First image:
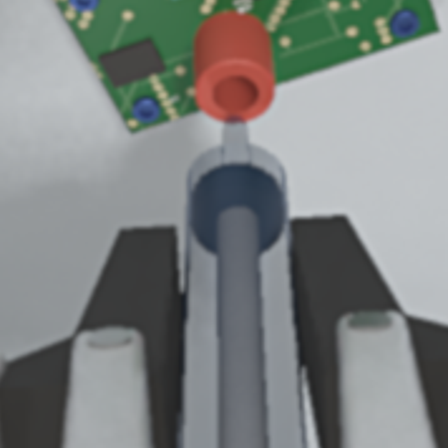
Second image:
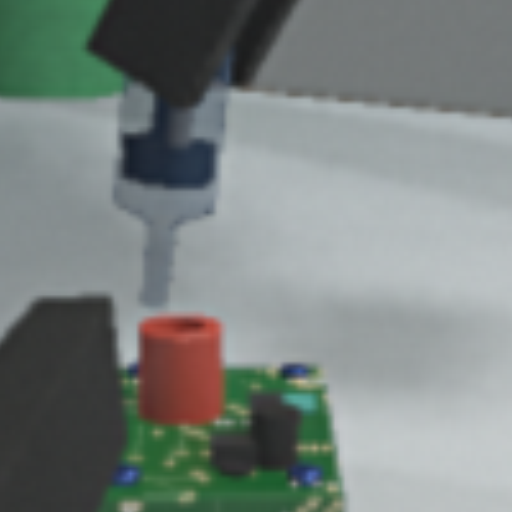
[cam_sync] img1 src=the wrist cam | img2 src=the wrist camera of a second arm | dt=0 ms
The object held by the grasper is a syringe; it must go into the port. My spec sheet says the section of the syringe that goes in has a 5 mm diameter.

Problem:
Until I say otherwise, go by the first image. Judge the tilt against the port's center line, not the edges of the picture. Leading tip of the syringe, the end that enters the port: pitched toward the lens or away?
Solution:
Away

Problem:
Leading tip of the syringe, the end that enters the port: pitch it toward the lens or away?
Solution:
Toward the lens

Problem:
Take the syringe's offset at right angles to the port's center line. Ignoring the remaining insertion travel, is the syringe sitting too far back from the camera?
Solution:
Yes.

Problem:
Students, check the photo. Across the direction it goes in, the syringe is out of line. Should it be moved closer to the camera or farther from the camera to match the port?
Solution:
Closer

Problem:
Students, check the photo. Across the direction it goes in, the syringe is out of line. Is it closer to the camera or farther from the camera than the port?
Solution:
Farther
